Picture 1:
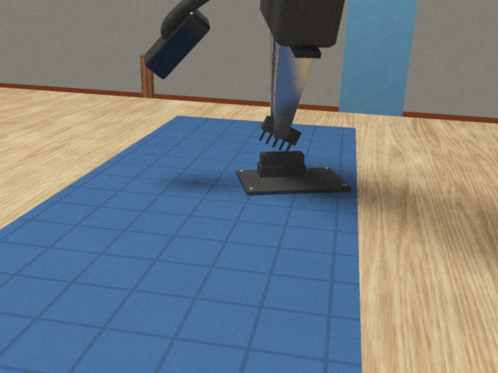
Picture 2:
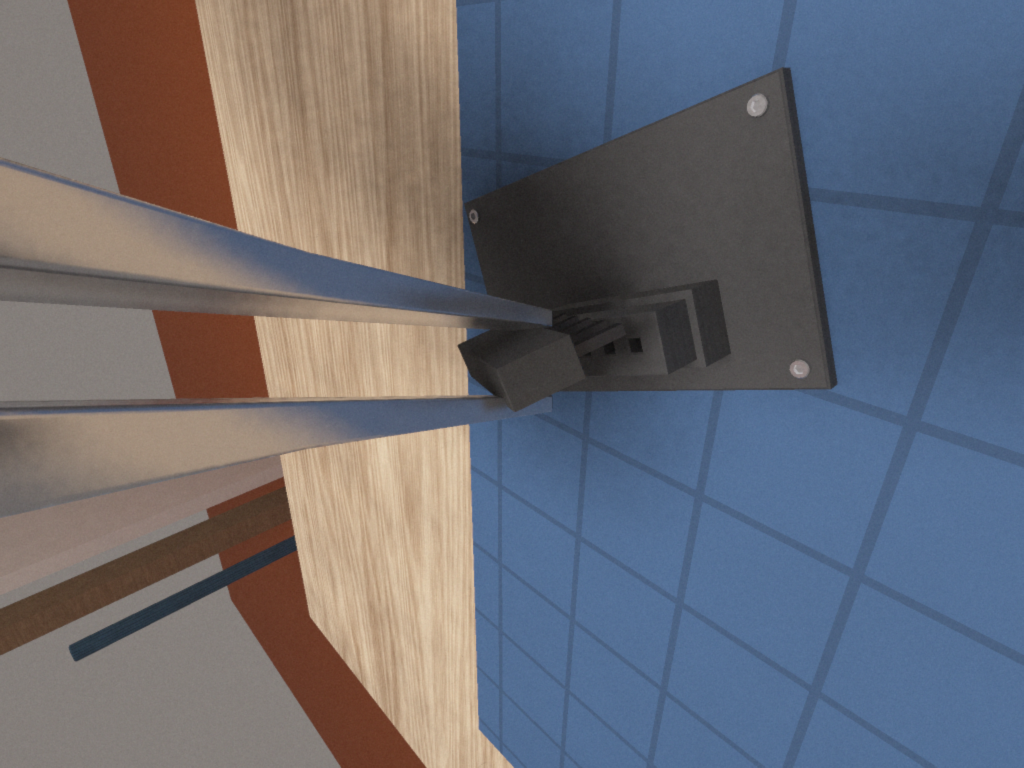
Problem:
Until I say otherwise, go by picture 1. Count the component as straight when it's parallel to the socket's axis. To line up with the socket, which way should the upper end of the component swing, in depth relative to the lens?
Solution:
Toward the lens

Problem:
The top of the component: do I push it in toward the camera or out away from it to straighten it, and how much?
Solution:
In toward the camera, 17 degrees

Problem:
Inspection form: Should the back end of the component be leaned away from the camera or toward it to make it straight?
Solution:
The back end should be leaned 17° toward the camera.

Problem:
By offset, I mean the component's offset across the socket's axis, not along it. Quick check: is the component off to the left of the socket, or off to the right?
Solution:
It's off to the left.

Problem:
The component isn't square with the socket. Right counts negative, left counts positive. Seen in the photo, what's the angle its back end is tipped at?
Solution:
-24°

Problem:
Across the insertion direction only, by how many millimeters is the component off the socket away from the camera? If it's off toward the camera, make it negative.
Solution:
-11.0 mm

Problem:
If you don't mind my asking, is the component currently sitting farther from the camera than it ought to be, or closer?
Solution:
closer

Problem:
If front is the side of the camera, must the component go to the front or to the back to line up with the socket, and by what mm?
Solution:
To the back, 11.0 mm.
